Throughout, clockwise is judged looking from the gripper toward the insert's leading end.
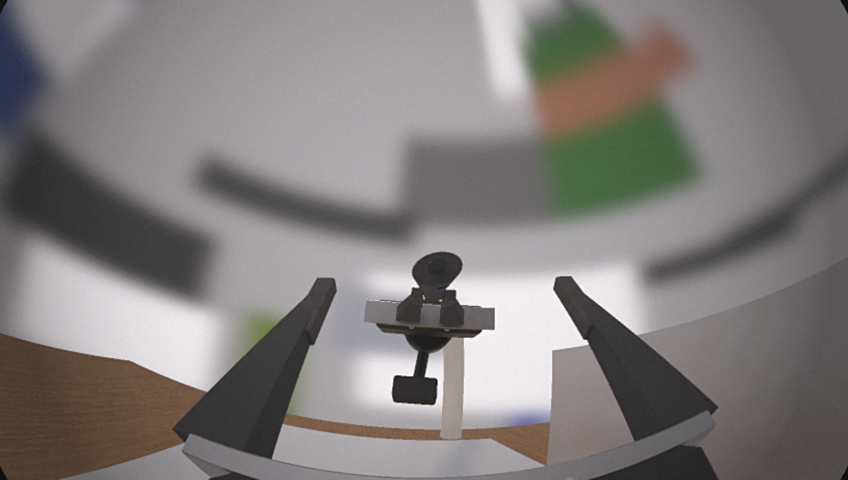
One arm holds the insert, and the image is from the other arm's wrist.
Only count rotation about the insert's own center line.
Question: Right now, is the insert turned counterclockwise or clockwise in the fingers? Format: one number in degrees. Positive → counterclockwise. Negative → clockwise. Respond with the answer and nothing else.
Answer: -20
